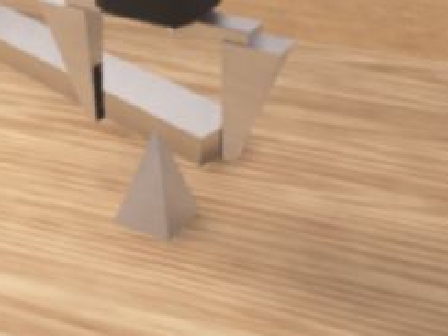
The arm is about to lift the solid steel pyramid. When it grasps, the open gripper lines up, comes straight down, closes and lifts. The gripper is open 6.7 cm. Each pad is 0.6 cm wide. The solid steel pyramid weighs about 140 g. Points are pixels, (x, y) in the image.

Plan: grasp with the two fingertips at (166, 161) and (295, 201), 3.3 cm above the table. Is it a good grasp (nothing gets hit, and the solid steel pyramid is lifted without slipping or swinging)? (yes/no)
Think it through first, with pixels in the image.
Way in: a finger hits the solid steel pyramid at (157, 128).
Answer: no
